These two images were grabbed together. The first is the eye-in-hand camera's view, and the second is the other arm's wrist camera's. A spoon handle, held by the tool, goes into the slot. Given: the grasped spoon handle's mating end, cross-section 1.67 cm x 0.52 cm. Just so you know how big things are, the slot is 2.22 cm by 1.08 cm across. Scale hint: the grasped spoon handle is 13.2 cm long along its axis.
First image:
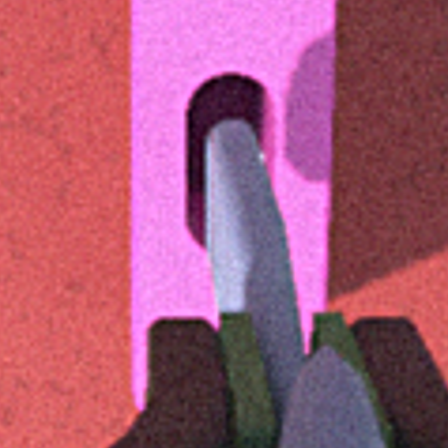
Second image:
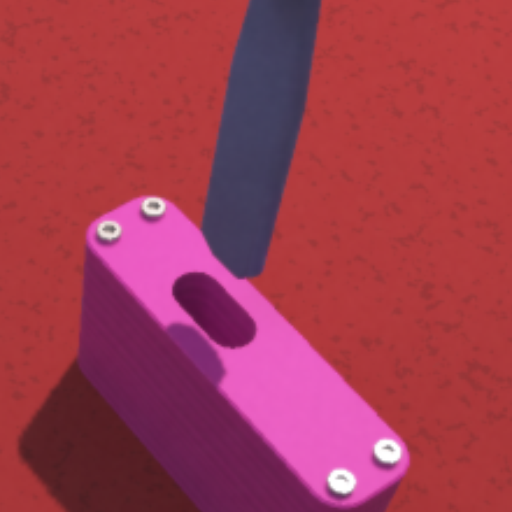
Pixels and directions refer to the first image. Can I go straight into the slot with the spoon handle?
Yes. It's lined up and straight, so push it straight in.
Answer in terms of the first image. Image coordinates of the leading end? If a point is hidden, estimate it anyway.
(229, 189)
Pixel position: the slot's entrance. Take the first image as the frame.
(229, 166)
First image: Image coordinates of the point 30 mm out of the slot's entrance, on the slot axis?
(245, 223)
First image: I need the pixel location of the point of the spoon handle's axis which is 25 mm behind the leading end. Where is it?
(242, 243)
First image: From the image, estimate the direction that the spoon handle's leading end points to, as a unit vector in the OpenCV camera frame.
[0.00, -0.31, 0.95]
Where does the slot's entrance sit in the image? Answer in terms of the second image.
(214, 309)
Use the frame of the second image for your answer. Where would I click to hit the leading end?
(228, 261)
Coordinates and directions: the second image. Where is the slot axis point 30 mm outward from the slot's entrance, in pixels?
(235, 210)
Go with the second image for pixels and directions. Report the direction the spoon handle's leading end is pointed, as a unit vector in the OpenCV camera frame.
[-0.04, 0.48, 0.87]
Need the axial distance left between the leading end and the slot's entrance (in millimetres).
15.1
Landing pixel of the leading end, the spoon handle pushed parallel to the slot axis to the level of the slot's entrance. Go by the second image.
(218, 308)
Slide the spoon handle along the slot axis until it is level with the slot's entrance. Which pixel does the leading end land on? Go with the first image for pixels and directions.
(222, 162)
